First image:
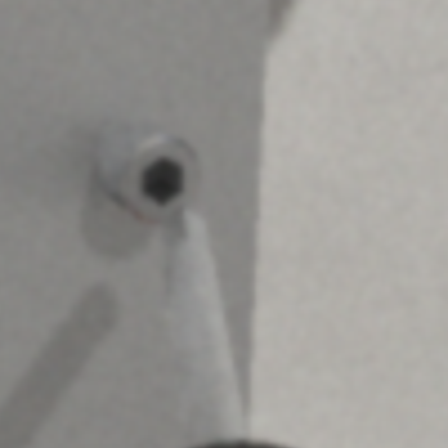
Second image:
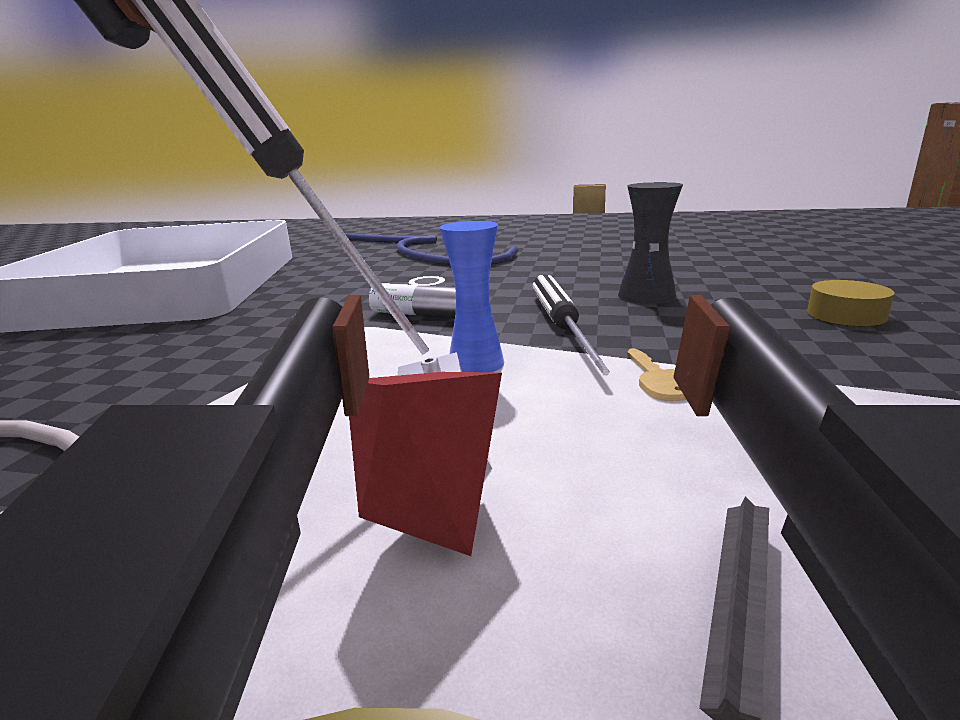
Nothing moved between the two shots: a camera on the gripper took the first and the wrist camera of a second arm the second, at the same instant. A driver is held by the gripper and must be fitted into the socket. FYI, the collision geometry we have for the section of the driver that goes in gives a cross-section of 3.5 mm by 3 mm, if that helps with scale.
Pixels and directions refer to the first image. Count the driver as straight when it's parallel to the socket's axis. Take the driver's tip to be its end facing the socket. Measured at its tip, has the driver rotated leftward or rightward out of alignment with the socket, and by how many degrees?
Rightward, 21°
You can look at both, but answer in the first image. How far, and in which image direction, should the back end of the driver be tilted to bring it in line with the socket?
21° to the right
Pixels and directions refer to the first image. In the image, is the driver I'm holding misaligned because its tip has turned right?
Yes
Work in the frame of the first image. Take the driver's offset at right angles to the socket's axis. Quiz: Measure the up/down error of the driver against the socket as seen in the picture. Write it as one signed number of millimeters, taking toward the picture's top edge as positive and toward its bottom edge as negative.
-2.4 mm
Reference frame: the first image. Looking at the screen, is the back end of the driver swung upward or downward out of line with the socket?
upward
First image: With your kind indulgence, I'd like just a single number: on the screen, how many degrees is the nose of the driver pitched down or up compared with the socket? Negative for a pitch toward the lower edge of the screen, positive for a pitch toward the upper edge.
-4°
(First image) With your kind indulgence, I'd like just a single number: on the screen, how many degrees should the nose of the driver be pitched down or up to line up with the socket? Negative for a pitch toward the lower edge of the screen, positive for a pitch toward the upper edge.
+4°
